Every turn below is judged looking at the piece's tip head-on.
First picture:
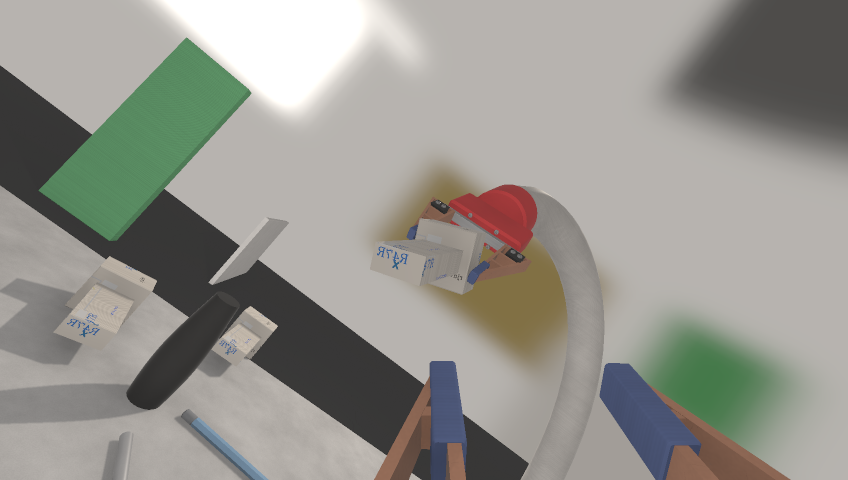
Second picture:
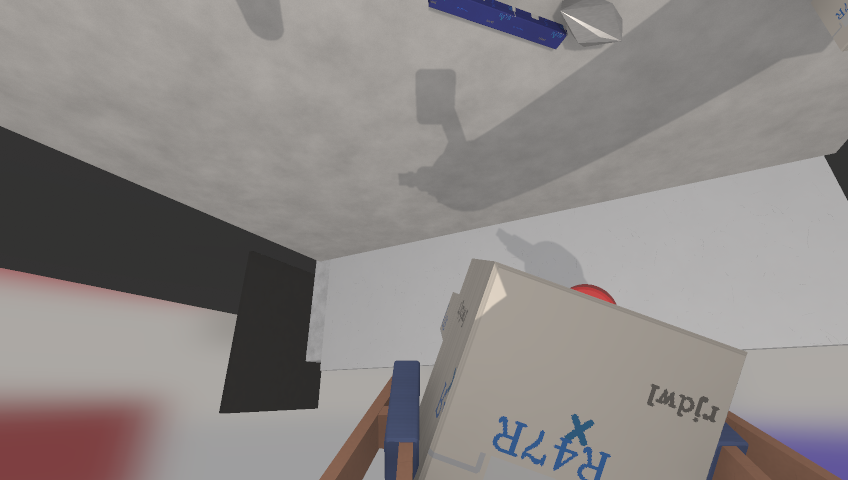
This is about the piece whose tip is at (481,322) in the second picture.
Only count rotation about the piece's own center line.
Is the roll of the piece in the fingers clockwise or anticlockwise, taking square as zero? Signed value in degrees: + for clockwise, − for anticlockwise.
-18.9
